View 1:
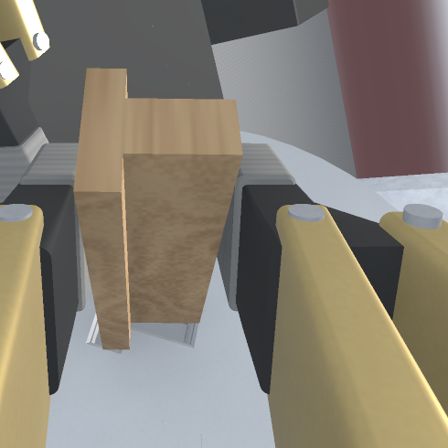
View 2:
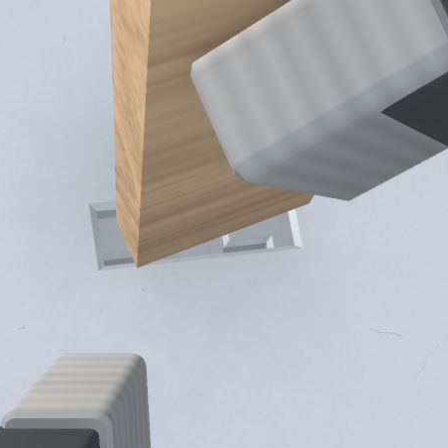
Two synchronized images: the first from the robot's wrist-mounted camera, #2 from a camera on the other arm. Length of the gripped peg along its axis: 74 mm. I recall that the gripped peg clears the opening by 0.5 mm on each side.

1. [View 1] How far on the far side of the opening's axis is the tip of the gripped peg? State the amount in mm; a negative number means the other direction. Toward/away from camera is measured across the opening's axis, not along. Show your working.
View 1: tip at (152, 301), opening at (150, 308)
View 2: tip at (188, 150), opening at (187, 165)
Let g be the gap along the axis, d the offset away from view 1's camera, and s the offset to the right in view 1
s ≈ -0.1 mm
In view 1 it looks 1.6 mm out along the axis: 0.33 g + 0.94 d = 1.6
In view 2 it looks 1.9 mm out along the axis: 0.44 g - 0.19 d + 0.87 s = 1.9
Solving: g = 4.6 mm, d = 0.1 mm
Final answer: 0.1

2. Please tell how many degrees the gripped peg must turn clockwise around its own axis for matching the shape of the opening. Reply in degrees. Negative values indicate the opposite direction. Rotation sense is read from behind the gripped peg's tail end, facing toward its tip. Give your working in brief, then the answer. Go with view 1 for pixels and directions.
Across its tip, its midline runs from (105, 301) to (198, 302)
Matched to the opening, that would run from (107, 290) to (197, 313)
So it's rolled about 15° counterclockwise
Final answer: 15
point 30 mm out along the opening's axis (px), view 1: (164, 264)
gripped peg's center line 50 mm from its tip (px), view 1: (156, 204)
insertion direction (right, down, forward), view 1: [-0.11, 0.58, 0.81]
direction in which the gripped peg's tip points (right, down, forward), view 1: [-0.02, 0.61, 0.79]
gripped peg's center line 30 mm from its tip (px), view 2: (207, 43)
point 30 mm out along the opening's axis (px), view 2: (203, 41)
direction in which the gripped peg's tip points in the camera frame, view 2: [-0.21, 0.17, 0.96]
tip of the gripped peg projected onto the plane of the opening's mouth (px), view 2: (186, 166)
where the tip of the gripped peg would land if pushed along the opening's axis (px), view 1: (150, 307)
